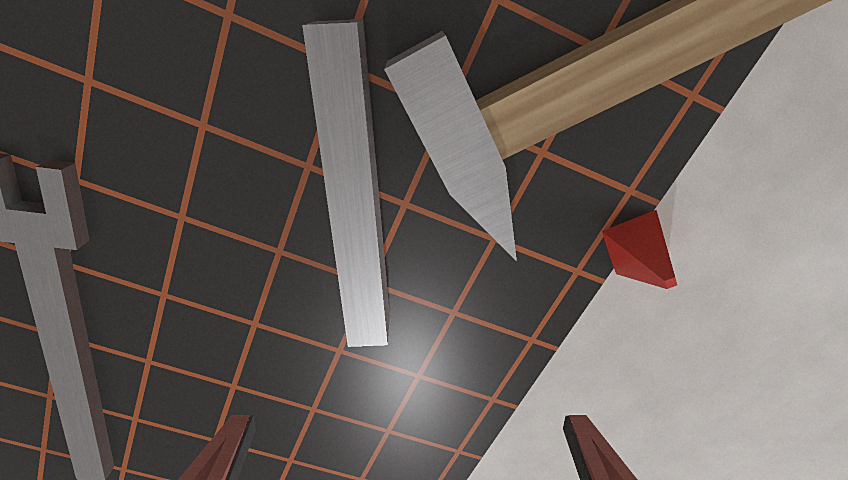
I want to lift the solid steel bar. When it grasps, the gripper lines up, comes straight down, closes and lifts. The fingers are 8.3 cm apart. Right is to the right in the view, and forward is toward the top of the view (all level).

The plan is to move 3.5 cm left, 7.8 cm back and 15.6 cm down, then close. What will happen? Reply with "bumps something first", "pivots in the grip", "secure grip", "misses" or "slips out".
pivots in the grip
